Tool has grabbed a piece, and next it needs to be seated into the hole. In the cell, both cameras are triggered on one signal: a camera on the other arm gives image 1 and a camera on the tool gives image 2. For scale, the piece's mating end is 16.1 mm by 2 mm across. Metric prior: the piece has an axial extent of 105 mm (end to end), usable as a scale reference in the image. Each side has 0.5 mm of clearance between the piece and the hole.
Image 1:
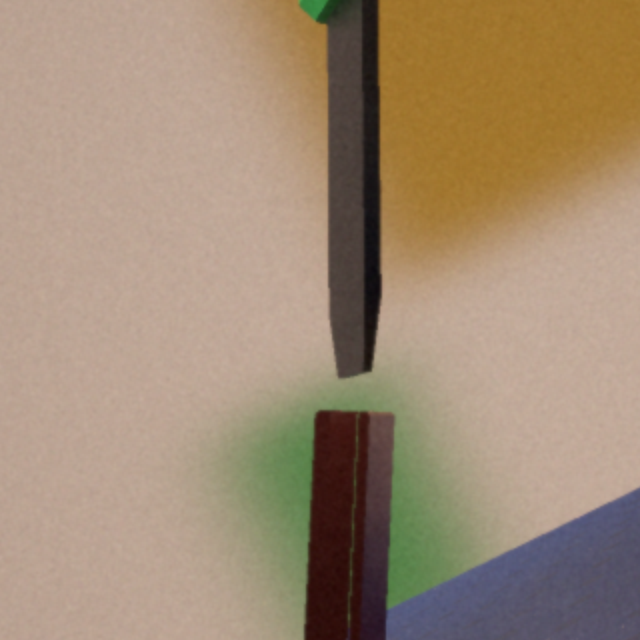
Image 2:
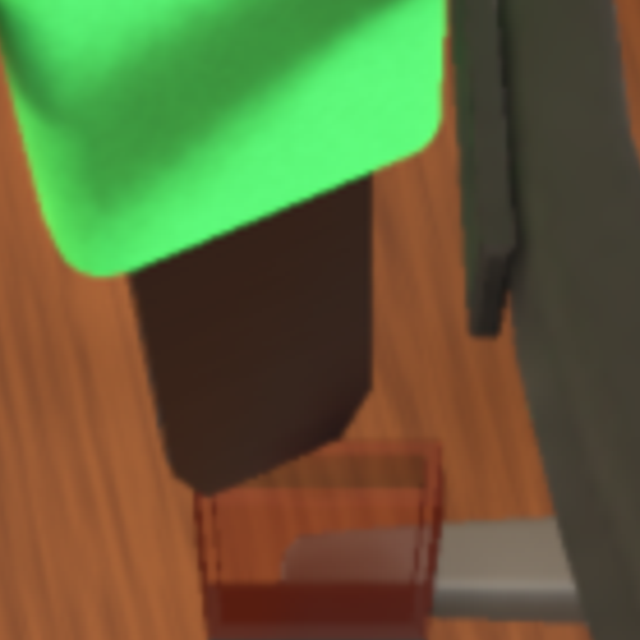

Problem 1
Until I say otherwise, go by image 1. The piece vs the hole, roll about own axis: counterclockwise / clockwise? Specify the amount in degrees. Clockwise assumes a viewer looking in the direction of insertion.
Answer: counterclockwise, 24 degrees
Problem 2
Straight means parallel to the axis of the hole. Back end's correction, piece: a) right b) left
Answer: a
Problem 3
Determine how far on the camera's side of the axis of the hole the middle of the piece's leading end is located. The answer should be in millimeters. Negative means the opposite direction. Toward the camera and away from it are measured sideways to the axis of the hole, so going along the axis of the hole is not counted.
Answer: -3.8
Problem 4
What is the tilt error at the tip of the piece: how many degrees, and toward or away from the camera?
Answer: 2° toward the camera
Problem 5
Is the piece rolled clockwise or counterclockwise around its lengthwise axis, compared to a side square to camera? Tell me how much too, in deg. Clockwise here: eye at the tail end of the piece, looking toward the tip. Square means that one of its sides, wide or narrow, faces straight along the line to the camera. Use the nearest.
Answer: counterclockwise, 15 degrees
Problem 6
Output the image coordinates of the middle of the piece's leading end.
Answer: (354, 375)
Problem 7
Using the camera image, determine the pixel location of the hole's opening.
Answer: (358, 411)
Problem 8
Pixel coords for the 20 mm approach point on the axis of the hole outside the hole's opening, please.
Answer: (366, 232)
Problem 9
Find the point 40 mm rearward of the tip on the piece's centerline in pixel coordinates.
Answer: (351, 38)
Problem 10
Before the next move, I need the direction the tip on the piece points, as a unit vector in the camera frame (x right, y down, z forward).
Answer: [0.03, 0.99, -0.12]
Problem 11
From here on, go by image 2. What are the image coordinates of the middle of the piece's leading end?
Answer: (272, 463)
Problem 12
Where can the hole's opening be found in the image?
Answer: (318, 471)
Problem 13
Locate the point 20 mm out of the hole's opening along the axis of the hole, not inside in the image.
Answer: (320, 349)
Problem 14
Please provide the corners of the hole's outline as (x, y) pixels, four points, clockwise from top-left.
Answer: (211, 454), (425, 454), (426, 488), (210, 488)
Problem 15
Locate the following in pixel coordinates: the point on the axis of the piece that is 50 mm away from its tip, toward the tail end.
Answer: (239, 130)
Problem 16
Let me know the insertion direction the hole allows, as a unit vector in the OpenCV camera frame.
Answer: [0.00, 0.63, 0.77]
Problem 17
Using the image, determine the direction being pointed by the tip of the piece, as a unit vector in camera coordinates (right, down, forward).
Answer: [0.03, 0.59, 0.81]
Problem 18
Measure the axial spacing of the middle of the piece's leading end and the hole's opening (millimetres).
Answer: 4.0 mm
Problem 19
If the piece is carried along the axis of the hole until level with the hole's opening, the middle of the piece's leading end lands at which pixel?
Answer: (273, 485)
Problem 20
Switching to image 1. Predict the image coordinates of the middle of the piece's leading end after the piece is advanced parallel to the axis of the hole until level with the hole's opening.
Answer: (352, 410)
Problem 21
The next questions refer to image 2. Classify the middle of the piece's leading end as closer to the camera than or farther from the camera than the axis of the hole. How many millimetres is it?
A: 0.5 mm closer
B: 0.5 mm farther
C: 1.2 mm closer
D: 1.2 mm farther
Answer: C
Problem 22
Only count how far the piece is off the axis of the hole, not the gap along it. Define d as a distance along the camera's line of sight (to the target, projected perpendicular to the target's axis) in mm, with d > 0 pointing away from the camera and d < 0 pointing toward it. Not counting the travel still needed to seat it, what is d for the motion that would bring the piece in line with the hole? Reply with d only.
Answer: 1.2
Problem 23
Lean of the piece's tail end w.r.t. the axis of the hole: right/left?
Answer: left
